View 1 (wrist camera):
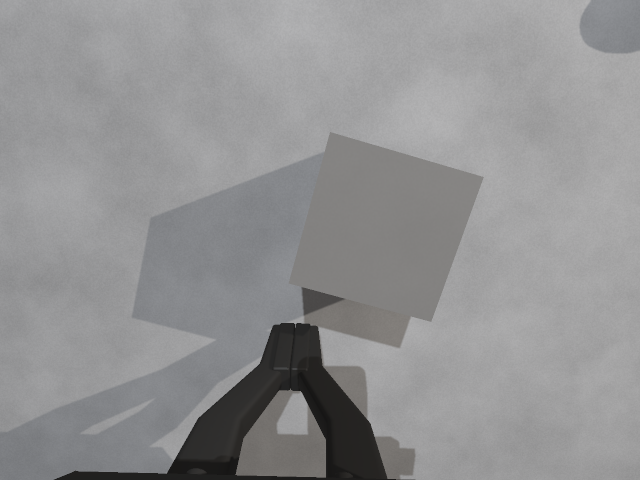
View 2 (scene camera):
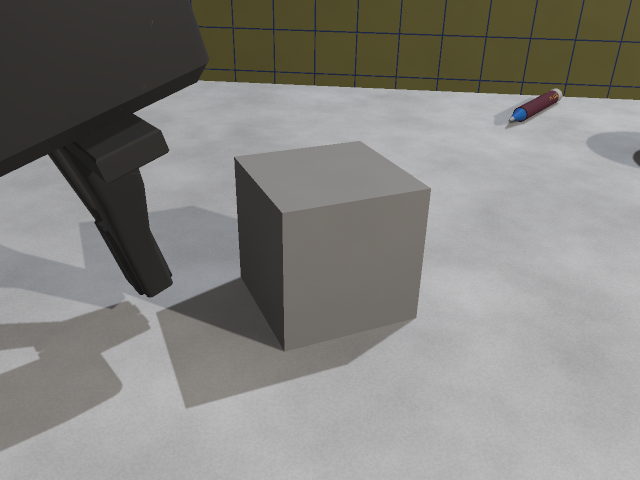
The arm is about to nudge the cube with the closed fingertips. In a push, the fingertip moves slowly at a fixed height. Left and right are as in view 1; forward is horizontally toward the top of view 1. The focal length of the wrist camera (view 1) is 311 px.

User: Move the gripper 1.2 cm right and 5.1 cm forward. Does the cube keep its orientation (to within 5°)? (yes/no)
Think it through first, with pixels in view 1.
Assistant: The push goes from [295, 333] to [321, 224].
In view 1, it goes mostly up.
The center of mass is at [370, 222]. Projected to the push's height, it's at [366, 219].
The push's line passes left of the center of mass.
Pushing up, left of the center of mass, turns it clockwise.
Answer: no

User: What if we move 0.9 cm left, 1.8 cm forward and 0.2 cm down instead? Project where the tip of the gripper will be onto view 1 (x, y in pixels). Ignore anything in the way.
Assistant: [276, 295]
